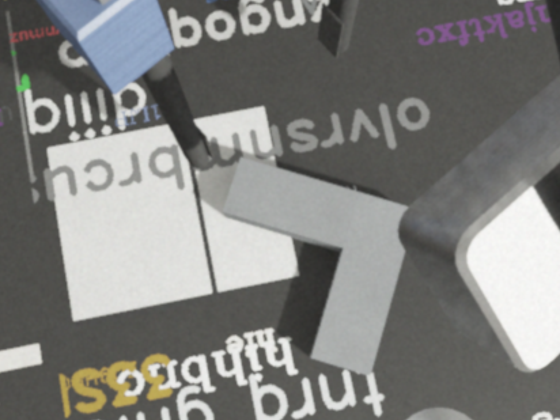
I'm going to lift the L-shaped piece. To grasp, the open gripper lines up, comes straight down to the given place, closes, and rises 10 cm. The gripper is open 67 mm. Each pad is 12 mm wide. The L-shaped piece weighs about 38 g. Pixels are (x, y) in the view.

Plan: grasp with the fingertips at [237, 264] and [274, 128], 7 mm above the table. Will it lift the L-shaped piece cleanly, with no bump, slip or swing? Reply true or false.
true
